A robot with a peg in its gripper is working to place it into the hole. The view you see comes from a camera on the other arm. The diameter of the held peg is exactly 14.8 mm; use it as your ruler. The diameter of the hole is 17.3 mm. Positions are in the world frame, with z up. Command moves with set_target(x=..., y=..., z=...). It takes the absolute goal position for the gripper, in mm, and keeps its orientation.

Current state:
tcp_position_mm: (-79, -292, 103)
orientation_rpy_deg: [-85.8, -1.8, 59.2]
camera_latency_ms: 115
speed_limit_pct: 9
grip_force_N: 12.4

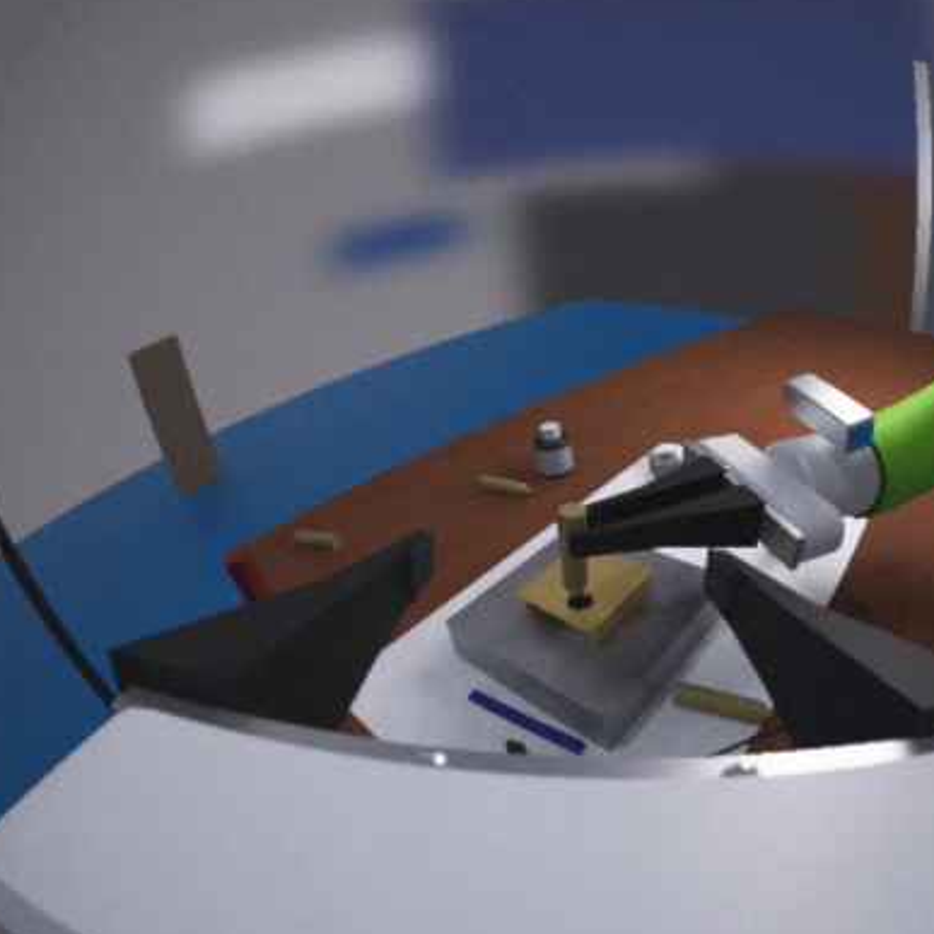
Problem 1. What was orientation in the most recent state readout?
[-85.8, -1.8, 59.2]
